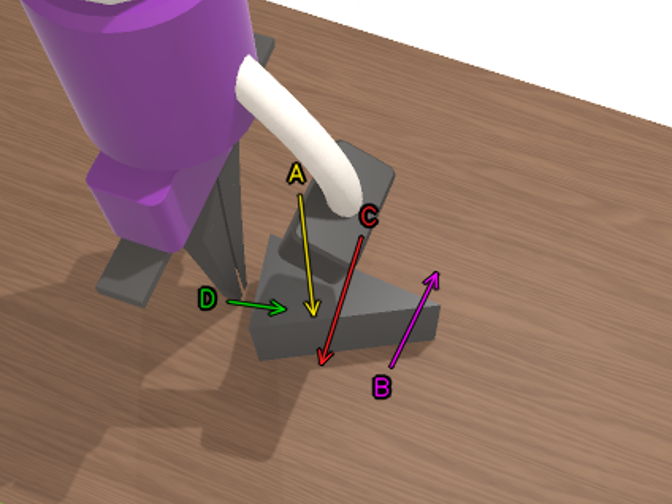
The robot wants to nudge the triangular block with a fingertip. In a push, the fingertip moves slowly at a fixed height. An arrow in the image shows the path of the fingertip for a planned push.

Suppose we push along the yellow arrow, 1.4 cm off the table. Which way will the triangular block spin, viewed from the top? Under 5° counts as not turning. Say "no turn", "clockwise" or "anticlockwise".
anticlockwise
